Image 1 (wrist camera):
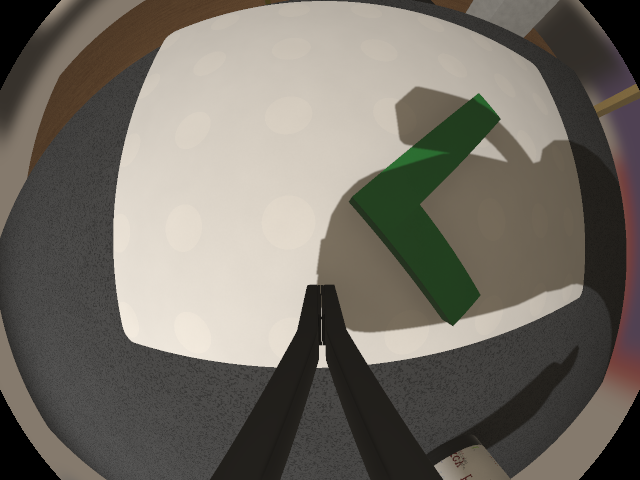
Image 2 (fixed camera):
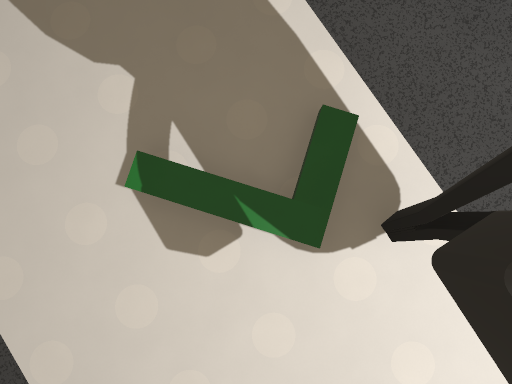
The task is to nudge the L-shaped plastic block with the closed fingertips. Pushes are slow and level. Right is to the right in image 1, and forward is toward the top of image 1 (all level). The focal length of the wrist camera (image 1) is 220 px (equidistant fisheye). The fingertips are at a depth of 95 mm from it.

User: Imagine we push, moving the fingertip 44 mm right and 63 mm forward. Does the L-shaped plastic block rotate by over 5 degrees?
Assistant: Yes.
